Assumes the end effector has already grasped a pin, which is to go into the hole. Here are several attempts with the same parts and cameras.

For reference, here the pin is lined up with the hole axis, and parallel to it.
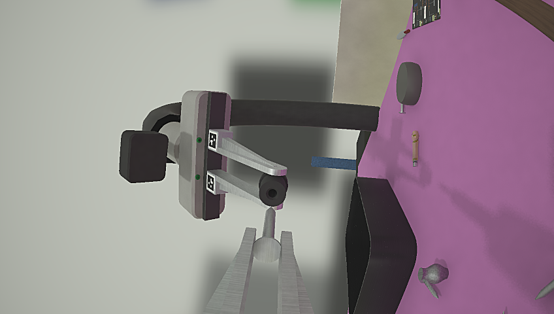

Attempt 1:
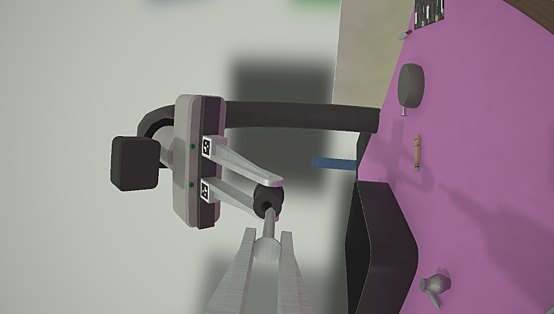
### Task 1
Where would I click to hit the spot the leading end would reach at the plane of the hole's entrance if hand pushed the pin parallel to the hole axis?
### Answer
(271, 200)

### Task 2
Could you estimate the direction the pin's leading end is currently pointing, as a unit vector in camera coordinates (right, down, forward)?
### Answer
[0.02, -0.19, 0.98]

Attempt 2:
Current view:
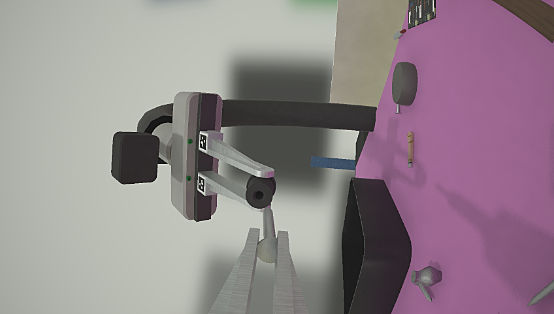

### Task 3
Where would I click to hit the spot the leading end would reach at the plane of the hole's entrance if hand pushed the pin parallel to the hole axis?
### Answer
(269, 194)

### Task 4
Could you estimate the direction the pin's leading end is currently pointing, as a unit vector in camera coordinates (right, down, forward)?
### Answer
[-0.06, -0.21, 0.98]

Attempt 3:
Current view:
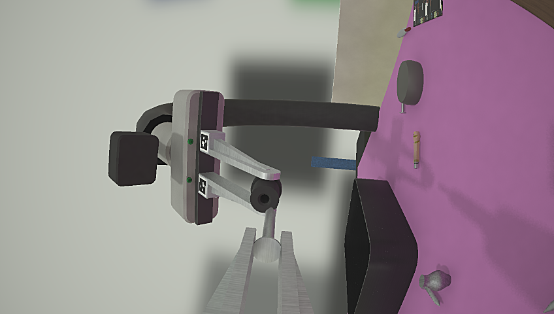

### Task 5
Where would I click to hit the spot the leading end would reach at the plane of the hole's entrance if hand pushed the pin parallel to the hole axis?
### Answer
(271, 200)

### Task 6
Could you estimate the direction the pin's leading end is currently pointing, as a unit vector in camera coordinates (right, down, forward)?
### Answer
[0.02, -0.19, 0.98]

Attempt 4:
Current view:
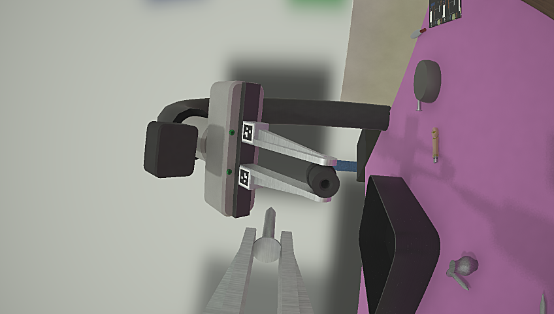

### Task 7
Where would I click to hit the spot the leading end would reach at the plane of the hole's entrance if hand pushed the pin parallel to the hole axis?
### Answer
(271, 197)

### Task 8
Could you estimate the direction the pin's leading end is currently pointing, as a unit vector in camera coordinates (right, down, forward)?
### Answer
[0.02, -0.19, 0.98]
